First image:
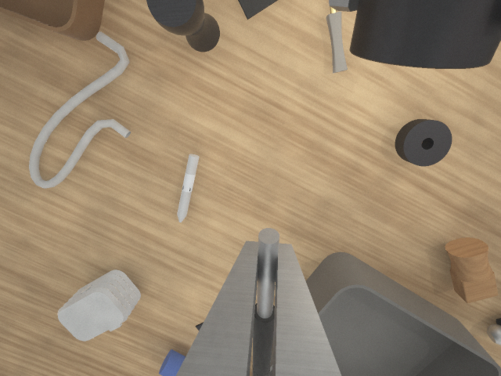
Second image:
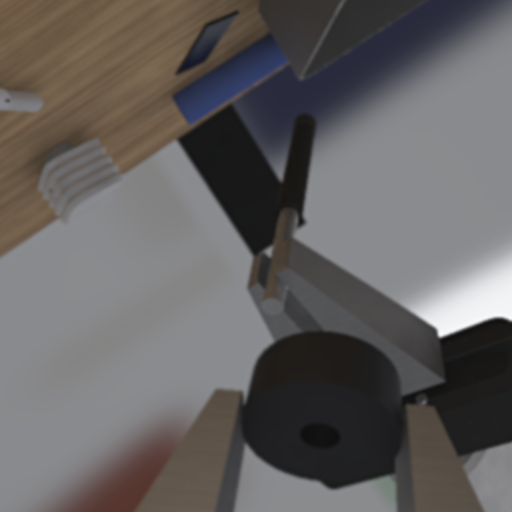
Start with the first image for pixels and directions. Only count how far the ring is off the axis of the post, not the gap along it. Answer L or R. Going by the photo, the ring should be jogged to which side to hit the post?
L
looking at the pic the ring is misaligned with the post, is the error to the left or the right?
to the right
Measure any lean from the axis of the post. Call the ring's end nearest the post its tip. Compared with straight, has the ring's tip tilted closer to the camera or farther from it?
Closer to the camera.
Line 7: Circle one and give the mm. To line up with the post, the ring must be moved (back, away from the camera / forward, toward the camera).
Forward, toward the camera, 22.4 mm
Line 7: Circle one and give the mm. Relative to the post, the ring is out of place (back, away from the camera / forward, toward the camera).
Back, away from the camera, 22.4 mm
